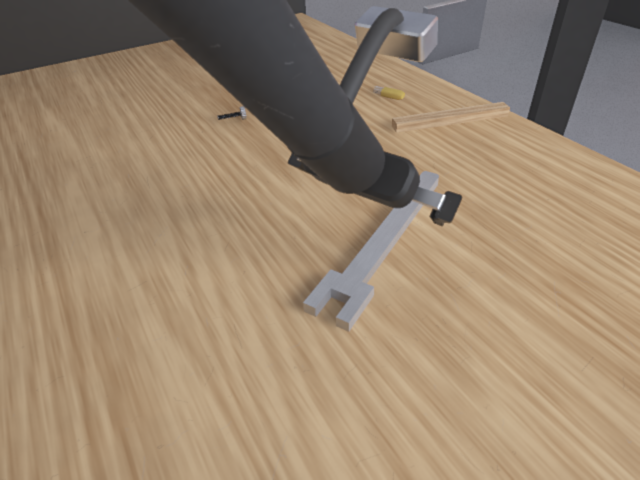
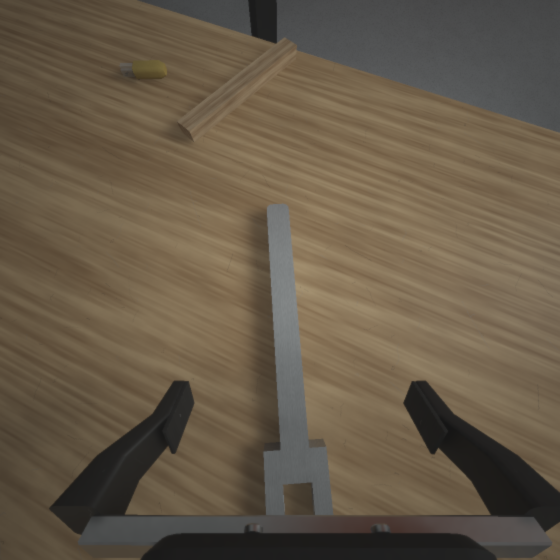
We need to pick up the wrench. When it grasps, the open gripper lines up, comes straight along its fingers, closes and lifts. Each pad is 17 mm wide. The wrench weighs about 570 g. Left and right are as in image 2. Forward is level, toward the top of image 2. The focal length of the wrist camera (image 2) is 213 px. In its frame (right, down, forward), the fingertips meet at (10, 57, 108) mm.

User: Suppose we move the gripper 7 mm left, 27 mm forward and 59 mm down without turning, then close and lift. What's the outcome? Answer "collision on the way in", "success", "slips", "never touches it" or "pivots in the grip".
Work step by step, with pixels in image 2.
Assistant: Open fingertips: (215, 336) and (350, 336)
Their height above the table: 15 mm
Way in: clear.
The fingers overlap it by 4 mm from their tips.
Width at the pads: 21 mm
Once gripped, the pads press on it about 5° from head-on.
Weight: about 570 g
Center of mass: (287, 353)
The pads can hold that.
Answer: success
